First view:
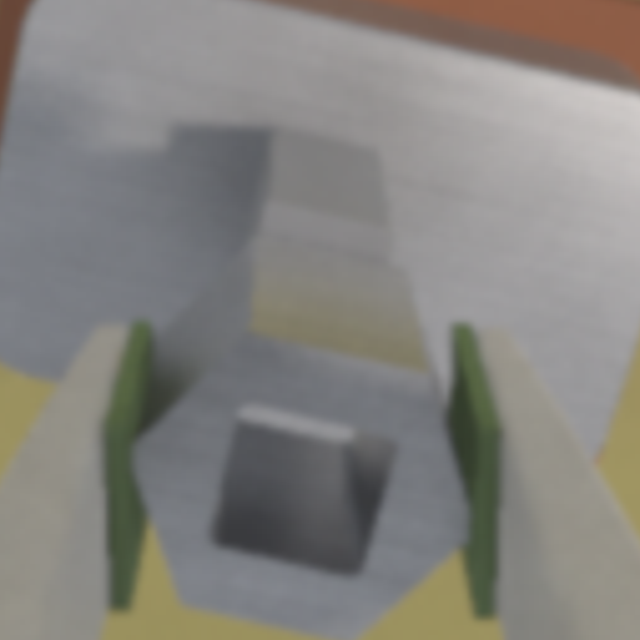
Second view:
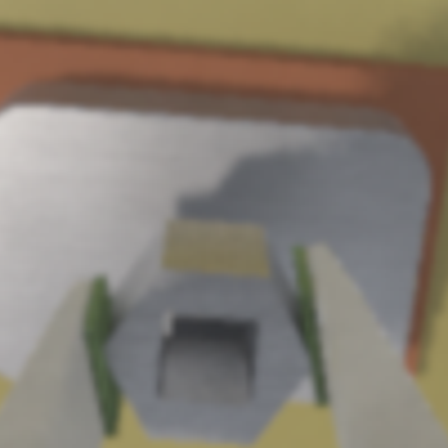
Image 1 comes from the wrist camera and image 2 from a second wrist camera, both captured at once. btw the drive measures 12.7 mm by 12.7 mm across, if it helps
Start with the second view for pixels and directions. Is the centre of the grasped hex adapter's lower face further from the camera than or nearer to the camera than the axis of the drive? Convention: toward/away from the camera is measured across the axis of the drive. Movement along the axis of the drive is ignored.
Nearer
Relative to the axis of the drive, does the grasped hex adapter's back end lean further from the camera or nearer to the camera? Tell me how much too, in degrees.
0 degrees
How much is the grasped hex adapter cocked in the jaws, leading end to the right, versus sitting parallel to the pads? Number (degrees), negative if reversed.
0
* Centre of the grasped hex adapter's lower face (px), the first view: [301, 369]
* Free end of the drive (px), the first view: [316, 276]
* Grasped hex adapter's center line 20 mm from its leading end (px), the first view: [301, 476]
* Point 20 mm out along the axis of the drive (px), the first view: [317, 369]
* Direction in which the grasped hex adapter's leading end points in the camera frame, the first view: [0.04, -0.23, 0.97]
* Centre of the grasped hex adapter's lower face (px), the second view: [207, 299]
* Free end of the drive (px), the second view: [208, 355]
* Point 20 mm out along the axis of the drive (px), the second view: [208, 413]
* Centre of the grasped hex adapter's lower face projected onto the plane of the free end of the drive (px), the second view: [207, 298]
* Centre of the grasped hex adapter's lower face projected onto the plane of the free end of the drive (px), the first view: [301, 367]
